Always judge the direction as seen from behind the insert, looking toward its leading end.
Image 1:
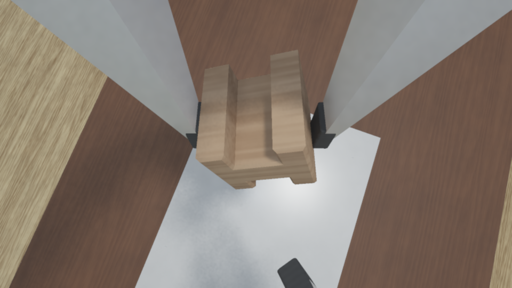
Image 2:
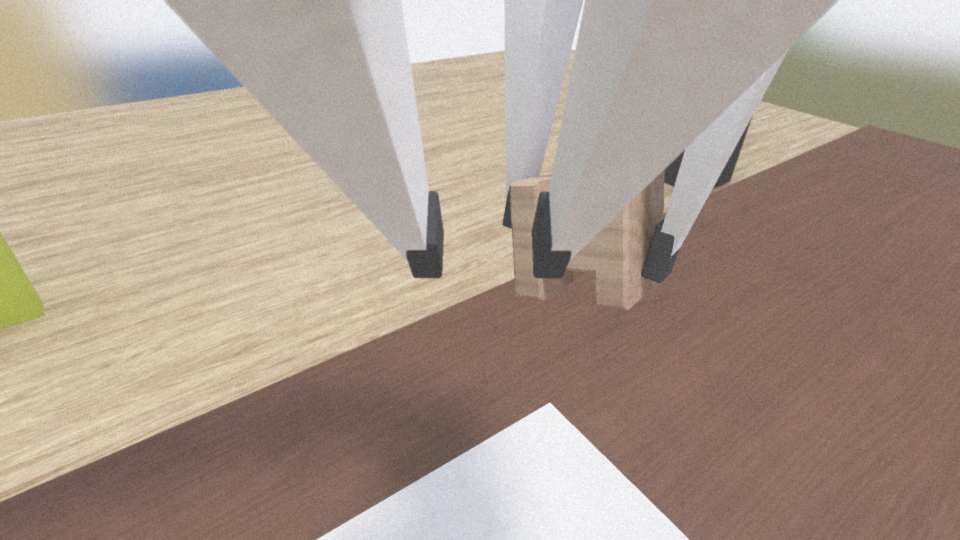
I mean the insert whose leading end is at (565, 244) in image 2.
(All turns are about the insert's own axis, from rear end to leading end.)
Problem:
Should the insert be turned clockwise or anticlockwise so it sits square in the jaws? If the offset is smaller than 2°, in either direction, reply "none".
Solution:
anticlockwise
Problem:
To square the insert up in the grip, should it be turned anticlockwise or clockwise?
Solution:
anticlockwise
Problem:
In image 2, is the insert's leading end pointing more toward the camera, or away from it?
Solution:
toward
